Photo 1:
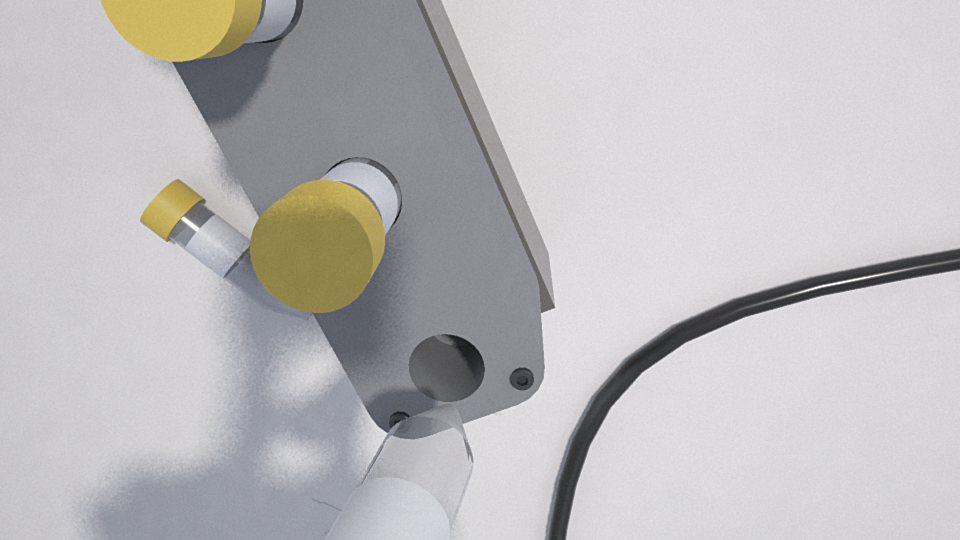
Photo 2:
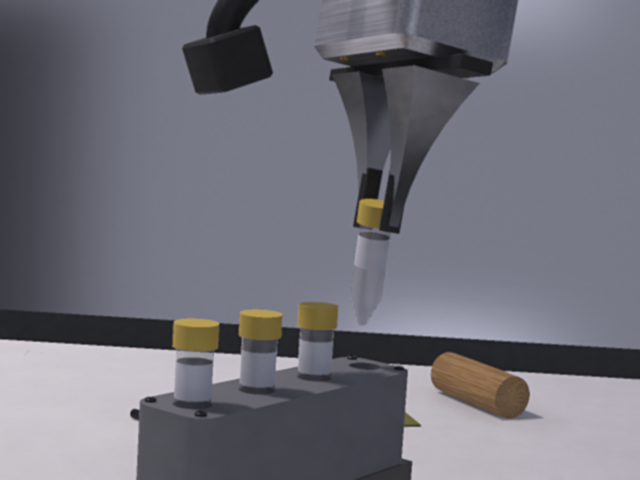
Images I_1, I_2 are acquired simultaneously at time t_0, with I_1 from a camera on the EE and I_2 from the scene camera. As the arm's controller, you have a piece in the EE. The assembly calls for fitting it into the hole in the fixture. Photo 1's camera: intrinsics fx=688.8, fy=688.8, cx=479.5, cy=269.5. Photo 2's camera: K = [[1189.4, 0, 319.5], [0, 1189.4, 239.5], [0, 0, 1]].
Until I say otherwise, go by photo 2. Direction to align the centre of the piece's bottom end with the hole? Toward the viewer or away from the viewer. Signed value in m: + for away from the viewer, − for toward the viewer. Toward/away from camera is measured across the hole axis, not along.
-0.0010

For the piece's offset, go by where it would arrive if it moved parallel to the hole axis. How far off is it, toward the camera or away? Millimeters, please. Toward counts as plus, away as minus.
-1.0 mm

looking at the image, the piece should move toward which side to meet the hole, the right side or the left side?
the right side

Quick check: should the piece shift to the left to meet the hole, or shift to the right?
It should shift to the right.

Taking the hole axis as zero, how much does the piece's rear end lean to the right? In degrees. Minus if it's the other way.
4

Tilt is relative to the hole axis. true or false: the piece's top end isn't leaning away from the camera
true

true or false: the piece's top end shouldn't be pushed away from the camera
false
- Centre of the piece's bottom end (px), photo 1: (448, 413)
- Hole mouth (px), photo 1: (446, 368)
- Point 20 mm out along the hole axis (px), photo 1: (435, 424)
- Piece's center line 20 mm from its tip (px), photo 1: (415, 484)
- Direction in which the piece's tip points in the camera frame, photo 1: [0.20, -0.33, 0.92]
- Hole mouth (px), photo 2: (365, 366)
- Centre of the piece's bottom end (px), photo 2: (361, 324)
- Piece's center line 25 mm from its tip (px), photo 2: (369, 272)
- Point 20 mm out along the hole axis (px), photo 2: (367, 323)
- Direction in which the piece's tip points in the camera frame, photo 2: [-0.13, 0.96, 0.24]
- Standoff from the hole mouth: 0.0194 m
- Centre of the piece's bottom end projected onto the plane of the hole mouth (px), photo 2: (359, 365)
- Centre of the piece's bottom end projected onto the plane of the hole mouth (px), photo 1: (457, 360)
